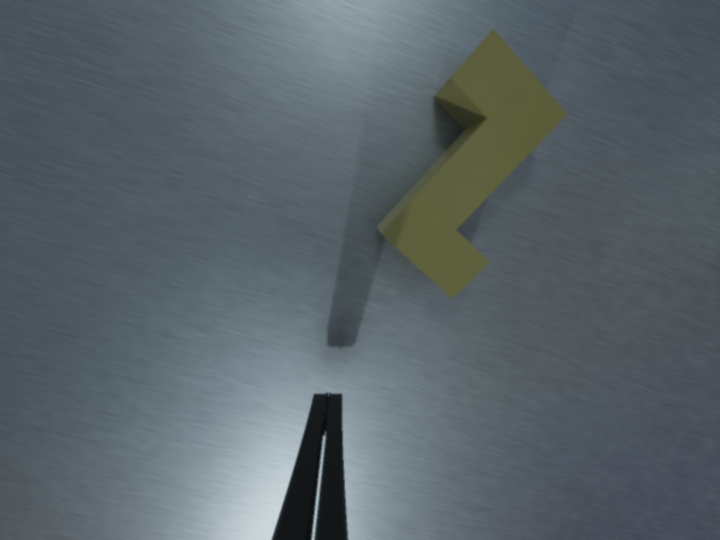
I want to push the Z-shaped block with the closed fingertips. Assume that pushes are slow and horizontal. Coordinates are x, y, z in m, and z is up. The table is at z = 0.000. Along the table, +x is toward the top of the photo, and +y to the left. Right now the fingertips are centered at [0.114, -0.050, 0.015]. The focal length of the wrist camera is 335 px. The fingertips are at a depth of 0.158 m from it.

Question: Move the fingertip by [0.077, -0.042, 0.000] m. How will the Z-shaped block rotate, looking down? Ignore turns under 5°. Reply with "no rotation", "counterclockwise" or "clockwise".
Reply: no rotation
